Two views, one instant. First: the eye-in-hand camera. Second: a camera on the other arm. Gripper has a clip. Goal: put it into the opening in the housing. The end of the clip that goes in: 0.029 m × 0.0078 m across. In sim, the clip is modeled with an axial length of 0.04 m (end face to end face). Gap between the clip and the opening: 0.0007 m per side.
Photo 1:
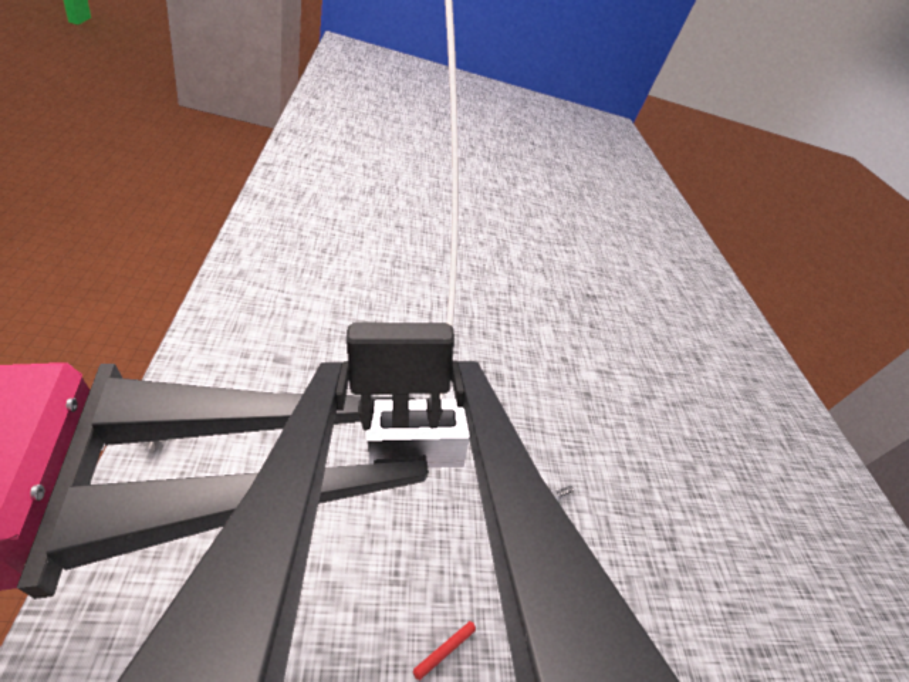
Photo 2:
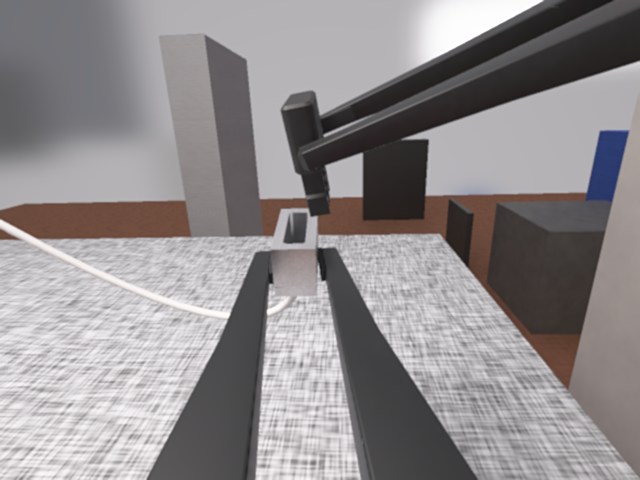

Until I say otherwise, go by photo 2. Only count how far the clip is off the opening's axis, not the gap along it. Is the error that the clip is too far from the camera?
No

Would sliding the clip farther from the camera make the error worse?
No

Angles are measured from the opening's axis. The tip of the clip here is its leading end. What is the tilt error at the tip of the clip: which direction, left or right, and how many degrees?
Right, 10°

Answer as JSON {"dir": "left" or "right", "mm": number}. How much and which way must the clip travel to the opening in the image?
{"dir": "left", "mm": 10.7}
